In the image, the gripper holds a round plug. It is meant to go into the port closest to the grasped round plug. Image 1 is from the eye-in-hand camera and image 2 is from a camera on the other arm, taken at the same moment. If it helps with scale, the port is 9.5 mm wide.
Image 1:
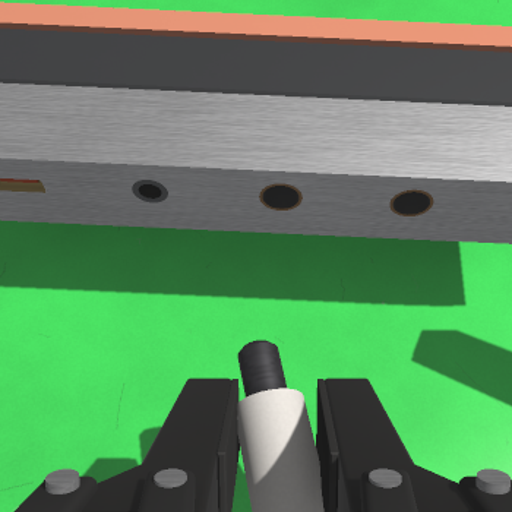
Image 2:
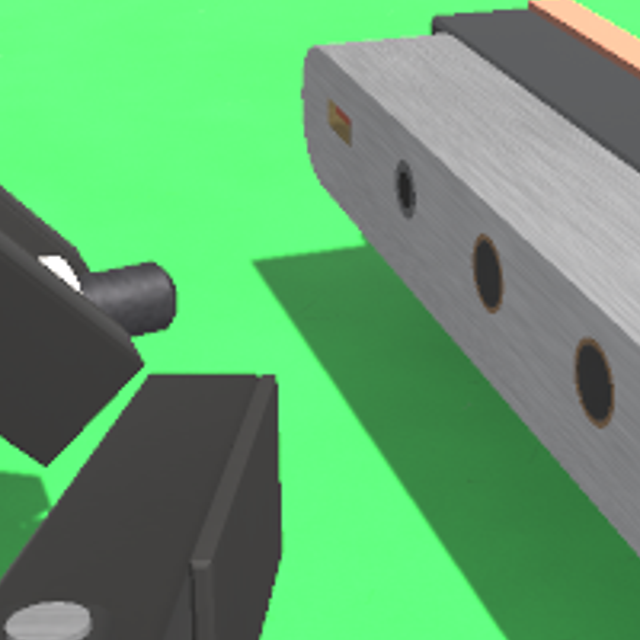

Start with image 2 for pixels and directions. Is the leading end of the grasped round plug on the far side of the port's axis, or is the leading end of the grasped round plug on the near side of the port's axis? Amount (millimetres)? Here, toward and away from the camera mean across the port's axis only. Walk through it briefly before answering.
Image 2: leading end at (167, 293), port at (487, 274)
Image 1: leading end at (256, 347), port at (280, 197)
Let g be the gap along the axis, d the offset away from image 2's camera, and s the offset downward in image 2
s ≈ -3.5 mm
In image 2 it looks 41.6 mm out along the axis: 0.93 g + 0.36 d = 41.6
In image 1 it looks -3.8 mm across the axis (right is positive): -0.9 d + 0.43 s = -3.8
Solving: g = 43.7 mm, d = 2.6 mm
Answer: Far side, 2.6 mm
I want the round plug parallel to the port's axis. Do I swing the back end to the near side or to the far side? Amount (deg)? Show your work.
If it were straight, the round plug would be seen about 80° from end-on
It's seen about 67° from end-on
Its back end leans 80 - 67 = 13° to the near side, so its leading end points to the far side
Answer: Far side, 13°
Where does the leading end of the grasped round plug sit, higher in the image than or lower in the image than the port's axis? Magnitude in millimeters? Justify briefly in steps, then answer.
Leading end at (167, 293), port at (487, 274)
Gap along the axis ≈ 43.6 mm
Pushed straight in, it lands at (477, 250)
Its miss has a component of 24.9 px toward the top of the picture
Scale that way ≈ 7.21 px/mm
Offset = 24.9 / 7.21 = 3.5 mm
Answer: Higher, 3.5 mm
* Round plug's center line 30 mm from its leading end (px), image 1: (284, 476)
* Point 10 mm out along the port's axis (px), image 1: (279, 229)
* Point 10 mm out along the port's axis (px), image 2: (419, 283)
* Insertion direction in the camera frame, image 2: [0.93, -0.13, 0.36]
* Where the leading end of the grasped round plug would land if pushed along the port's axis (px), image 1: (266, 191)
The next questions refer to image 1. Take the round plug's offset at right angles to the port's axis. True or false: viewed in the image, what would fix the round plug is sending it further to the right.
True
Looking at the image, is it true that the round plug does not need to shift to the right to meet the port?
No
